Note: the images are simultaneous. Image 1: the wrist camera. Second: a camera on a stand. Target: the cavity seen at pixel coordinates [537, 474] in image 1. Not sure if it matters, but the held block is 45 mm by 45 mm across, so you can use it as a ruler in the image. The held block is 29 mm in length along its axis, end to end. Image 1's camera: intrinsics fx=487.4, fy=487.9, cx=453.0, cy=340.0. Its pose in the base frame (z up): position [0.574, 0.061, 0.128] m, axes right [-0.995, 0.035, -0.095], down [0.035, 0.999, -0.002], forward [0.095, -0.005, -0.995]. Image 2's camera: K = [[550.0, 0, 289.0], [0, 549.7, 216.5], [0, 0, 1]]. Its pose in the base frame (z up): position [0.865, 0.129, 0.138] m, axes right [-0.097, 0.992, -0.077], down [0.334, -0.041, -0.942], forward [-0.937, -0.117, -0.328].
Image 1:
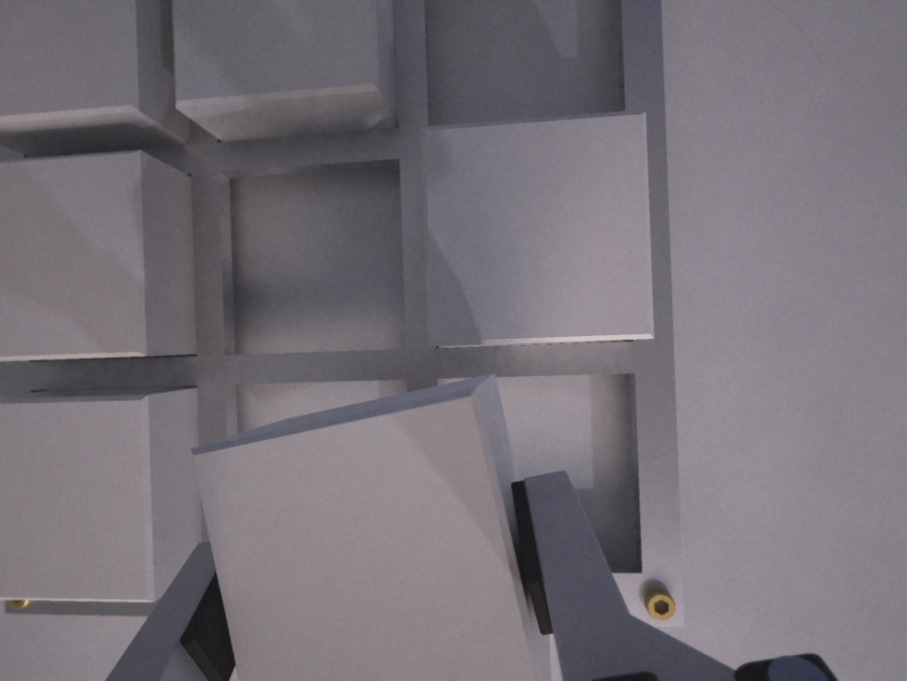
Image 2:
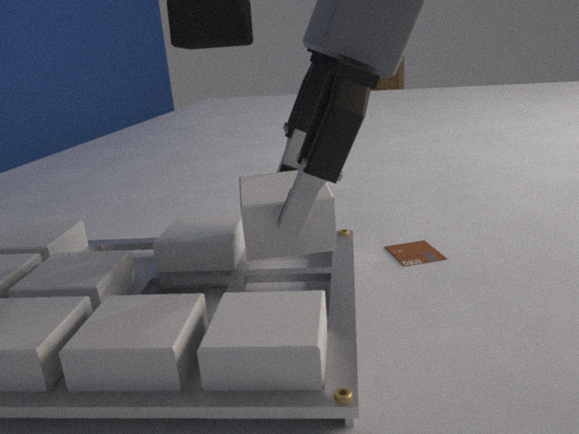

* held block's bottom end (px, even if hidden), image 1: x=411, y=506
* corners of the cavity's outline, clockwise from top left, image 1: x=437, y=378, x=635, y=373, x=642, y=573, x=443, y=571
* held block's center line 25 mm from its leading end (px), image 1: x=368, y=563
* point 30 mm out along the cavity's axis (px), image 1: x=551, y=520
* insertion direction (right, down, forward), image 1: [0.09, 0.00, 1.00]
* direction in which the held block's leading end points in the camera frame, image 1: [0.17, 0.00, 0.98]
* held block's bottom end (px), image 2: x=287, y=237
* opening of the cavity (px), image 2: x=293, y=251
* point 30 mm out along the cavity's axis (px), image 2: x=289, y=203
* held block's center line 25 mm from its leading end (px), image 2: x=283, y=193
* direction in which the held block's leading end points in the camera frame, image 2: [0.08, 0.91, 0.40]
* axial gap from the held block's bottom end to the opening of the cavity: 19.8 mm
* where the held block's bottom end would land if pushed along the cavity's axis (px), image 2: x=290, y=270
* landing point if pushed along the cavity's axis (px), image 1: x=426, y=478
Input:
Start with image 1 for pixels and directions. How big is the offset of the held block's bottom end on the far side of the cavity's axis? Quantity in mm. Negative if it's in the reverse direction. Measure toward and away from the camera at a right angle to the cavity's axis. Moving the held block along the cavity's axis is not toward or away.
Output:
5.4
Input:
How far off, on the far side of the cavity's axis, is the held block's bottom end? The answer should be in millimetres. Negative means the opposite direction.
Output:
5.4
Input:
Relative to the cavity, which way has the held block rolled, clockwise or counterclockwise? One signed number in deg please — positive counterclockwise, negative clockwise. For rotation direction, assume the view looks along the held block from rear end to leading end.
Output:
11
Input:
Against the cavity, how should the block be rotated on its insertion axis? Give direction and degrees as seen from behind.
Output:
Clockwise 11°
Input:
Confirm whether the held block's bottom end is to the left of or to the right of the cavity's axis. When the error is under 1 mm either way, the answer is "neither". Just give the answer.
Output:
left
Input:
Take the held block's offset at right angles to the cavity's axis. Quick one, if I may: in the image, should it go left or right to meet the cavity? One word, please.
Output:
right
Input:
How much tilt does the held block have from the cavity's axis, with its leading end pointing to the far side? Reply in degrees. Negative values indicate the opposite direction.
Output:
-1
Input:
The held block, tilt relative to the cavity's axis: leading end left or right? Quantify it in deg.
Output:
right, 4°
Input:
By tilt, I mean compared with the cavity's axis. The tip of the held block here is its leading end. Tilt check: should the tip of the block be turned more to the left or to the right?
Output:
left
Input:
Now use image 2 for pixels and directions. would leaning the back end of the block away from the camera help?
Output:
yes
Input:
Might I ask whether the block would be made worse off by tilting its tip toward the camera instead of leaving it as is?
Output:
No
